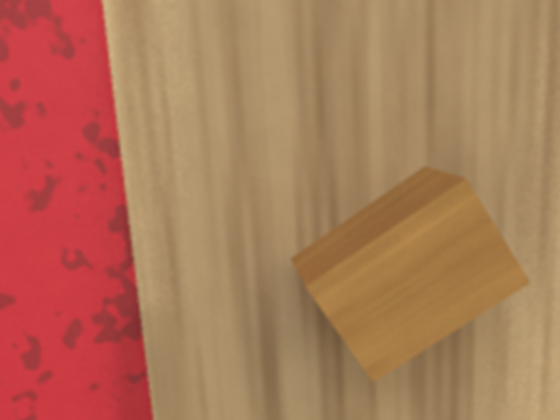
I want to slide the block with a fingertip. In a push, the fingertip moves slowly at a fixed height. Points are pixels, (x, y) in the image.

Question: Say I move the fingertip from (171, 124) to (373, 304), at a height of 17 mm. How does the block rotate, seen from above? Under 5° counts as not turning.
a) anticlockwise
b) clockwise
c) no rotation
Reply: a
